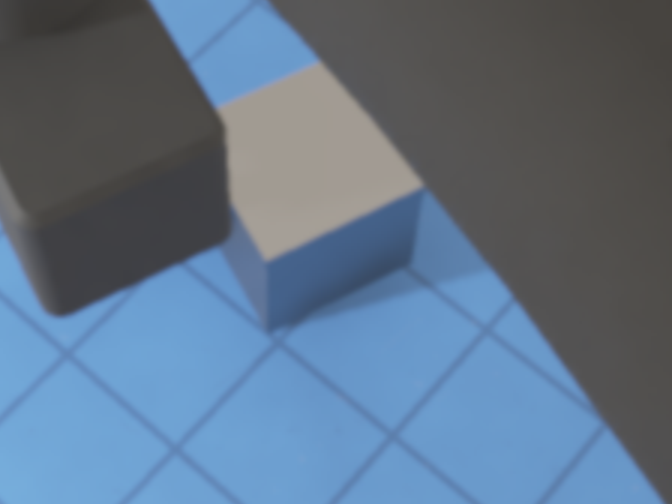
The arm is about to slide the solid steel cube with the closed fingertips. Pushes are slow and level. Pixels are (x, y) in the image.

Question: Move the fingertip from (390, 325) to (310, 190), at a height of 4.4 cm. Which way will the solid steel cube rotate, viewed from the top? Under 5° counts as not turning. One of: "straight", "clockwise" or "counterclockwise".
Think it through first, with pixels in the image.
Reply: In the image, it goes mostly up.
The center of mass is at (302, 195). Projected to the push's height, it's at (302, 177).
The push's line passes through the center of mass.
Pushing up, through the center of mass, slides it with almost no turn.
Answer: straight
